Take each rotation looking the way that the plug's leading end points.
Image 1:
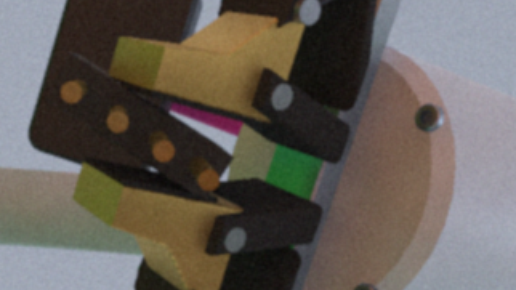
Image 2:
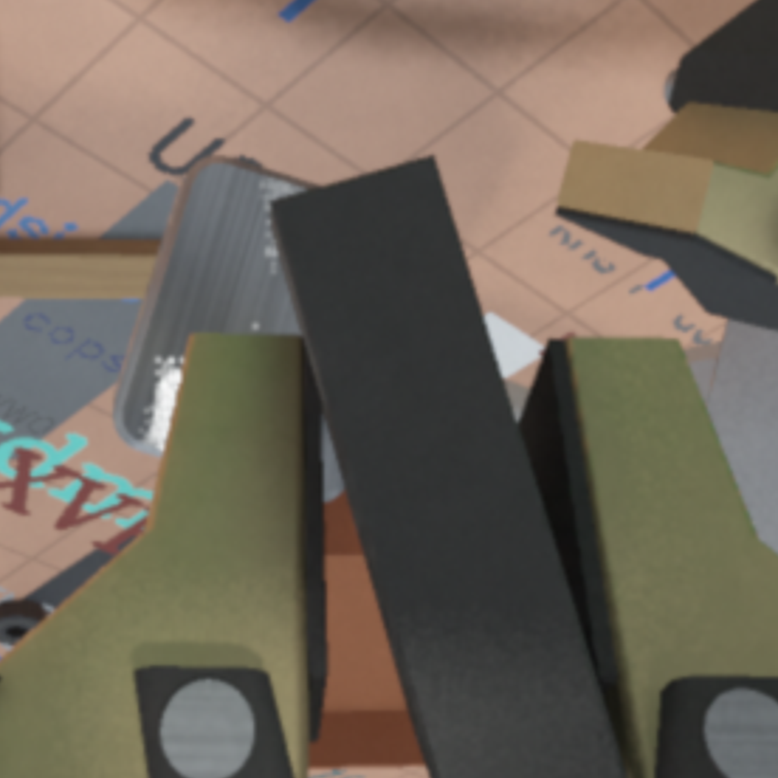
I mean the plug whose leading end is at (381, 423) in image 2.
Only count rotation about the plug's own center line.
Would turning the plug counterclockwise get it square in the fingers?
No
